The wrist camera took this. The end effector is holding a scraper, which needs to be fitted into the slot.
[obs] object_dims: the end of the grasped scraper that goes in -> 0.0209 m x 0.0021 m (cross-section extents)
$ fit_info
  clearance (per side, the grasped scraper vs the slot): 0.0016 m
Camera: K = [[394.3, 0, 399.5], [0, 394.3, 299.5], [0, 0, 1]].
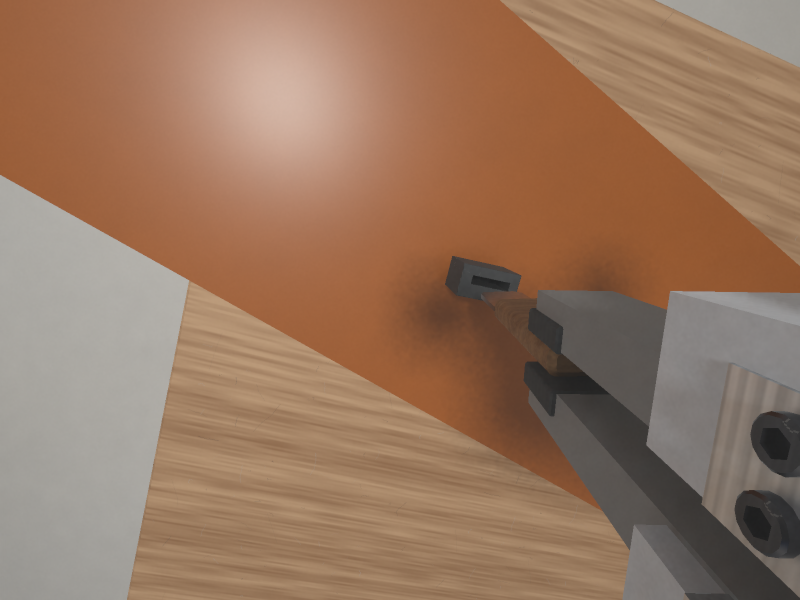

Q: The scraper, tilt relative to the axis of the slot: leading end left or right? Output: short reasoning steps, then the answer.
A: Leading end at (497, 292)
50 mm back along its center line: (527, 315)
If it were straight, that would be at (539, 320)
The difference has a component of 12.9 px left
At about 2.37 px/mm, that's 12.9 / 2.37 = 5.4 mm
Its back end leans asin(5.4 / 50) = 6° that way, so its leading end points right
Final answer: Right
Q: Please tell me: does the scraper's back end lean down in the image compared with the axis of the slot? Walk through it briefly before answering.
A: Leading end at (497, 292)
50 mm back along its center line: (527, 315)
If it were straight, that would be at (539, 320)
The difference has a component of 5.5 px up in the image
At about 2.37 px/mm, that's 5.5 / 2.37 = 2.3 mm
Its back end leans asin(2.3 / 50) = 3° that way, so its leading end points down in the image
Final answer: No
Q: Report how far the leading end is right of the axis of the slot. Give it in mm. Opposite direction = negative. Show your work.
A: Leading end at (497, 292), slot at (490, 283)
Gap along the axis ≈ 30.2 mm
Pushed straight in, it lands at (480, 281)
Its miss has a component of 10.2 px left
Scale that way ≈ 1.61 px/mm
Offset = 10.2 / 1.61 = 6.3 mm
Final answer: -6.3
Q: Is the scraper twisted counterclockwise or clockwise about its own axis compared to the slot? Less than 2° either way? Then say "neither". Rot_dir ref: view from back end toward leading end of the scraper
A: Counterclockwise
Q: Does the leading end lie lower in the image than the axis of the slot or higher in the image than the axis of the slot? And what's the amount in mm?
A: 1.6 mm higher
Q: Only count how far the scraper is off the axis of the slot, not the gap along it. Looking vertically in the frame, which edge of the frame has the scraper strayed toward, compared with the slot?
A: The top edge
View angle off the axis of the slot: 22°
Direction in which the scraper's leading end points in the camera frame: [0.01, -0.20, 0.98]
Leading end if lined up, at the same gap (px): (509, 295)
